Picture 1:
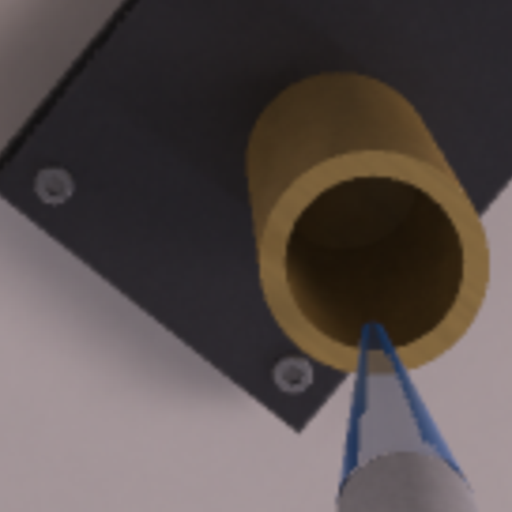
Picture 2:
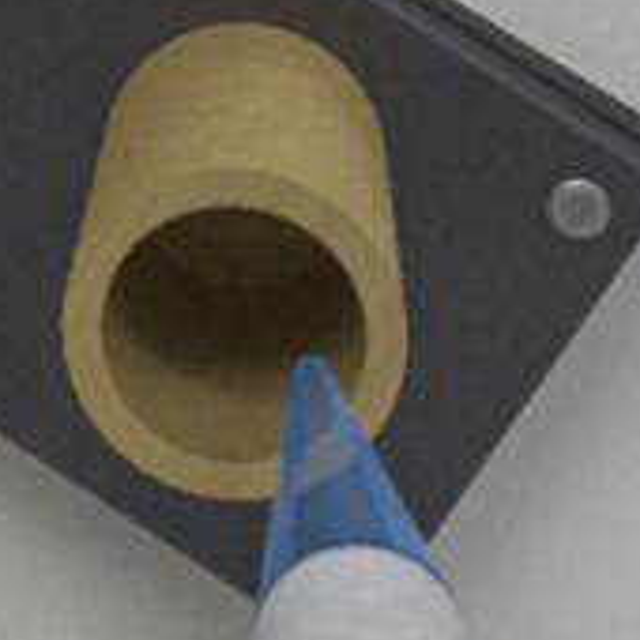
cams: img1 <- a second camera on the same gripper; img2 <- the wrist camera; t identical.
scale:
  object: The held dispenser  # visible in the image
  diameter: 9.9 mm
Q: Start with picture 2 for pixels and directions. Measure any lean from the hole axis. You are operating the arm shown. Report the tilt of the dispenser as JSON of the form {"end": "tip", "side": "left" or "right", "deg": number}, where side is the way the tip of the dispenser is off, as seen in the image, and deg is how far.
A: {"end": "tip", "side": "left", "deg": 3.5}
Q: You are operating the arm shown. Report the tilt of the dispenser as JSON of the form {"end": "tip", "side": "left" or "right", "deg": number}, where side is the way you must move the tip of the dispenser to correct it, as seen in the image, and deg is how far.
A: {"end": "tip", "side": "right", "deg": 3.5}
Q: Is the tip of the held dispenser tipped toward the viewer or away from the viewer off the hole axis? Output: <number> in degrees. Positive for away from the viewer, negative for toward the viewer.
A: -1.3
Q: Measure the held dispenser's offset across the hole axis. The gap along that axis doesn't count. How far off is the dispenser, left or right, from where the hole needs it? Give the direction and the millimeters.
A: 4.7 mm right
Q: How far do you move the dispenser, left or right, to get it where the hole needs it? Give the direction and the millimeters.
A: 4.7 mm left
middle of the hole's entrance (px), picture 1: (374, 263)
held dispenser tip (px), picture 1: (372, 332)
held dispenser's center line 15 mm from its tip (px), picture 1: (386, 404)
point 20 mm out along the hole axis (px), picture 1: (399, 336)
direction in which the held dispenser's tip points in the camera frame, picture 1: [0.10, -0.12, 0.99]
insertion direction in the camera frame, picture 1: [0.07, -0.06, 1.00]
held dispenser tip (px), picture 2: (311, 371)
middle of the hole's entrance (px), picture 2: (233, 334)
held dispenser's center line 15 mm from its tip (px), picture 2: (330, 478)
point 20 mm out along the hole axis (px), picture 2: (225, 462)
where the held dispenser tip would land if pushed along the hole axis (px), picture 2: (310, 339)
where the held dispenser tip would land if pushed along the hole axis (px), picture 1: (367, 313)
